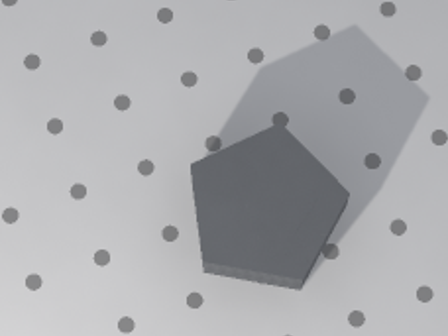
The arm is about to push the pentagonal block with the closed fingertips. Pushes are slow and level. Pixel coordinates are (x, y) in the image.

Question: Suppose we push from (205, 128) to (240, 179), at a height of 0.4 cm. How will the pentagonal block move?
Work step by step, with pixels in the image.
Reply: In the image, it goes mostly down.
The center of mass is at (264, 210).
The push's line passes through the center of mass.
Pushing down, through the center of mass, slides it with almost no turn.
Answer: It slides along with almost no turn.
